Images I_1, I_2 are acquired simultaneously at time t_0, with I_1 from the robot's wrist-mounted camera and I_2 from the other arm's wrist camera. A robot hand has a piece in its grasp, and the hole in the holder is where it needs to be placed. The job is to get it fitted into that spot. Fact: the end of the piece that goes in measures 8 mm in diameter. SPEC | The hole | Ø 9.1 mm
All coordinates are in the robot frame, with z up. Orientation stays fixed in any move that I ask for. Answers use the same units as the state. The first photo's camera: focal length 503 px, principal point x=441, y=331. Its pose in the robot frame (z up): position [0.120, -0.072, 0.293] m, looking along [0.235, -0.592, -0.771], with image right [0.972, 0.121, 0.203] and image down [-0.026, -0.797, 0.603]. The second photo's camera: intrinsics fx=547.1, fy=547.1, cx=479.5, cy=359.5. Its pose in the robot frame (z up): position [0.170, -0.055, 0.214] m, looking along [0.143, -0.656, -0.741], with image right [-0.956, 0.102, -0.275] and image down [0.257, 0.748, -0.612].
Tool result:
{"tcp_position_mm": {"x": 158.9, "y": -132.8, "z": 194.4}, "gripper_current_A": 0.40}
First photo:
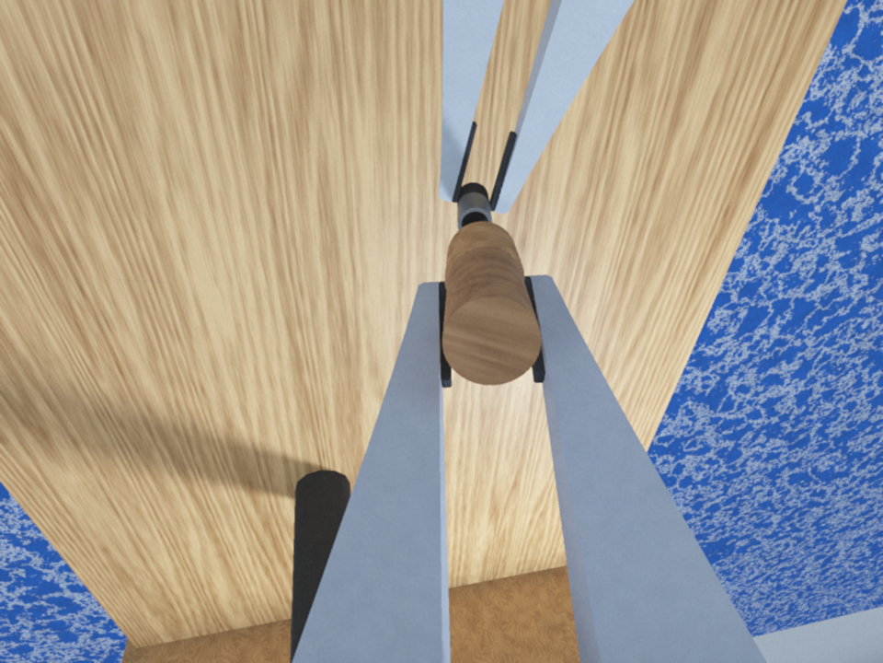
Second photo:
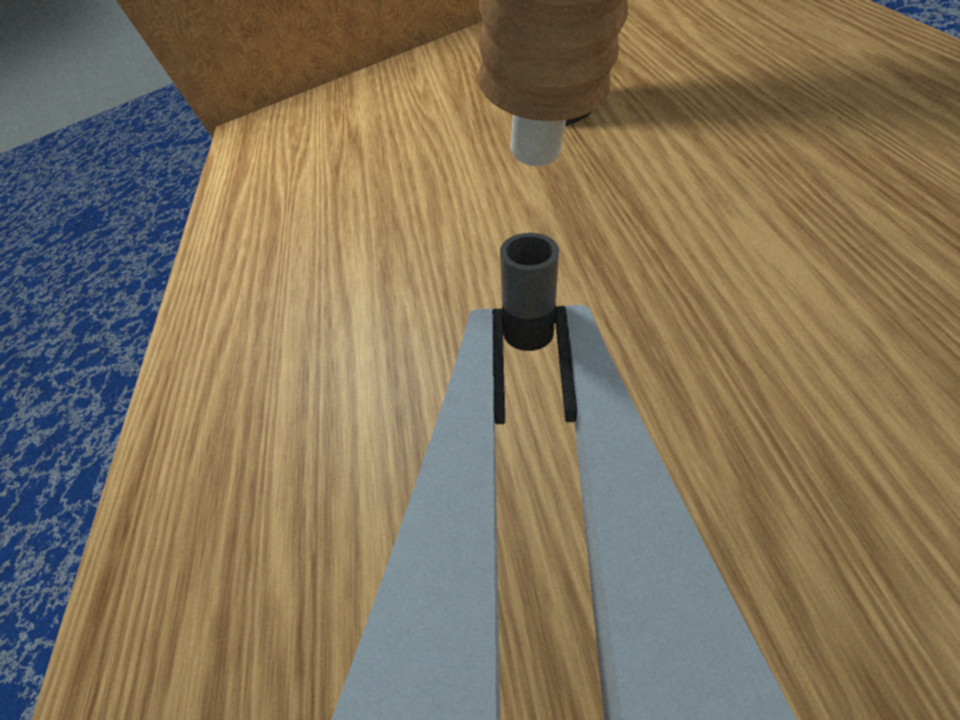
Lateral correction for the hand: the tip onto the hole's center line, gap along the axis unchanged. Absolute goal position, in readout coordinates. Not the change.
{"x": 158.9, "y": -137.2, "z": 194.4}

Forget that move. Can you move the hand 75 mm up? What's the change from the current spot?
{"x": 0.0, "y": 0.0, "z": 75.0}
